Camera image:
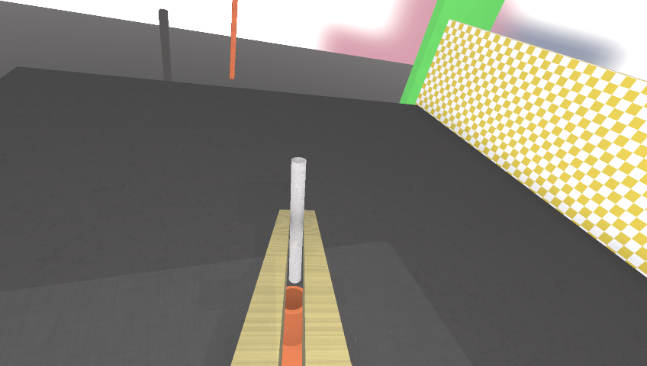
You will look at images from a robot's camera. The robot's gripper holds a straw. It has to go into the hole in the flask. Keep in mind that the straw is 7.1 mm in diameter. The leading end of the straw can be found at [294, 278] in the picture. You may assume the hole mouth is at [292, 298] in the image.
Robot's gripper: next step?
It's lined up and straight, so guide it straight in.
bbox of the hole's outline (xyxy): [279, 288, 305, 309]
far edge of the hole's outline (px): [292, 288]
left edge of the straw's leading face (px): [288, 278]
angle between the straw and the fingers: 90°
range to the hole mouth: 20.0 cm
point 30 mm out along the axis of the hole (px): [293, 262]
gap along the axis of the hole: 14.0 mm
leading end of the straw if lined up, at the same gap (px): [292, 282]
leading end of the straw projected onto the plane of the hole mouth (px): [294, 294]
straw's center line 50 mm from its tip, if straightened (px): [297, 209]
